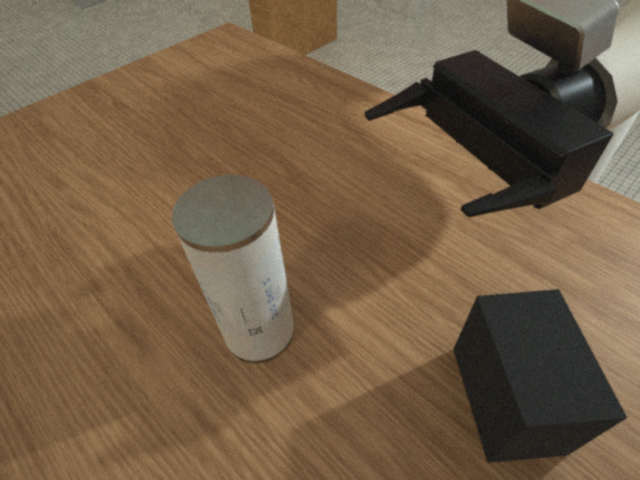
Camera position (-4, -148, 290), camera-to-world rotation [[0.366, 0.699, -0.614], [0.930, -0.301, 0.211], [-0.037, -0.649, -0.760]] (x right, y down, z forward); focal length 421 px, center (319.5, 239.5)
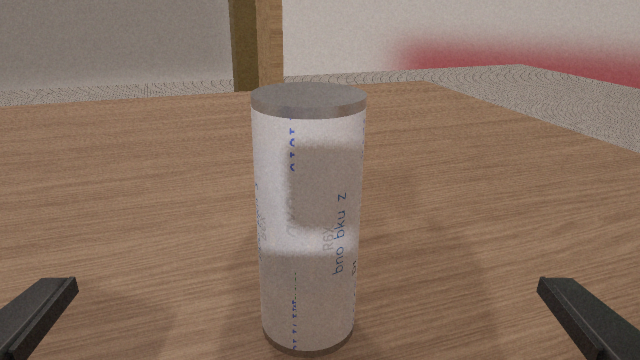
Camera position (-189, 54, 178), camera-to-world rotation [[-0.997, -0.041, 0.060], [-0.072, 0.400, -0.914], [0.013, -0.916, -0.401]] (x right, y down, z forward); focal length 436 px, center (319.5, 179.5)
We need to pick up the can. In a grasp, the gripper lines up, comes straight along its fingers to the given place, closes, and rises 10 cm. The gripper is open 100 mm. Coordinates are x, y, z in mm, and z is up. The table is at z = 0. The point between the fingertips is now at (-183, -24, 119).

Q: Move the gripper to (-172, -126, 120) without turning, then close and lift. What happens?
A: It slips out as the fingers close.

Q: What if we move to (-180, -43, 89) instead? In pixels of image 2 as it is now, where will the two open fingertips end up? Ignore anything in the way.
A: (131, 326) and (481, 325)

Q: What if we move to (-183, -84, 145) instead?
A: (170, 97) and (482, 100)

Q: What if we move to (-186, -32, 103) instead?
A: (122, 314) and (523, 314)
